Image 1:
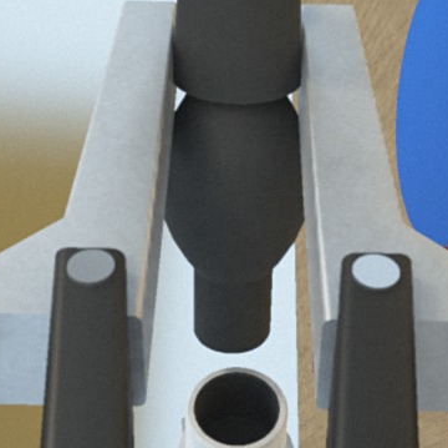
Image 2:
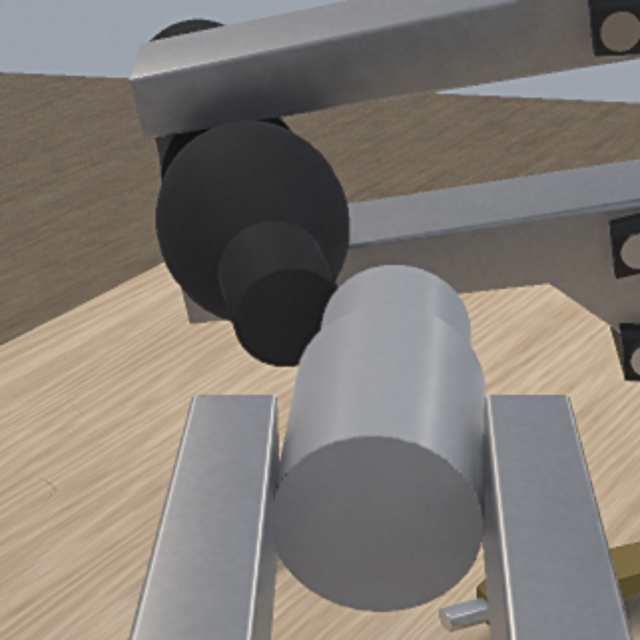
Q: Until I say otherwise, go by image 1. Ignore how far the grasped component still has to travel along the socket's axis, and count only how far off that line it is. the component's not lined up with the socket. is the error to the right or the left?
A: to the left

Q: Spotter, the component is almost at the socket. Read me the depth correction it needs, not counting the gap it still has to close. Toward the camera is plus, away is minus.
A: +11.1 mm

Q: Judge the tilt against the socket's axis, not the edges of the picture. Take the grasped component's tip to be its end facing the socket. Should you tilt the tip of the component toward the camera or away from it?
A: away

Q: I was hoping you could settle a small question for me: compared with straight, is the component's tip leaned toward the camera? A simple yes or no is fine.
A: Yes
